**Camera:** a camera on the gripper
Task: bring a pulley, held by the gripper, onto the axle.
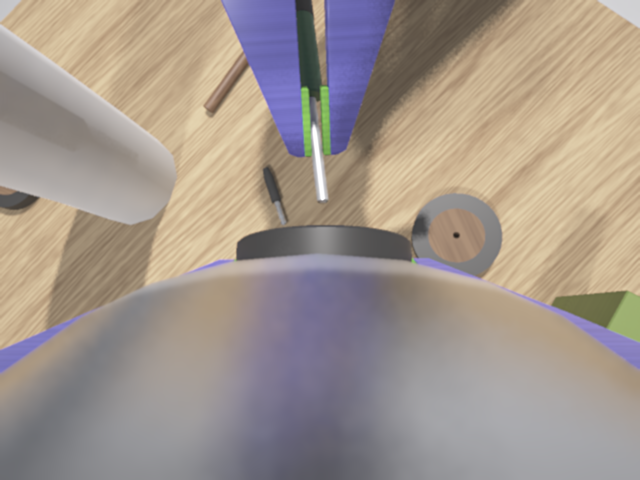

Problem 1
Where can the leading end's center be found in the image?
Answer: x=323, y=245
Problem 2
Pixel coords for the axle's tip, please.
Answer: x=323, y=203
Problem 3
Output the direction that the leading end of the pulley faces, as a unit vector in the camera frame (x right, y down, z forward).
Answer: [0.00, -0.98, 0.20]
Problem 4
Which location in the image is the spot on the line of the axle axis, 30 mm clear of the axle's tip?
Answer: x=334, y=293
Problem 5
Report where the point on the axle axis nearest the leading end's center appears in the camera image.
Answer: x=328, y=246
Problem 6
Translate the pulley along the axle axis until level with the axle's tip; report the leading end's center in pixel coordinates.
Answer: x=318, y=201
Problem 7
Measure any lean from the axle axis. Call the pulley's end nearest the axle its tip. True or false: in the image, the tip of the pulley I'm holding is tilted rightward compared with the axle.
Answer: True
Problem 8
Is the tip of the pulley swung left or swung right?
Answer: It's swung right.
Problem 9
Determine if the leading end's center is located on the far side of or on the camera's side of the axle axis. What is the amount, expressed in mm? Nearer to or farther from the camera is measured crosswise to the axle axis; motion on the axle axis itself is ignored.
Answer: camera's side, 3 mm
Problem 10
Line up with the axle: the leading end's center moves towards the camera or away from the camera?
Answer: away
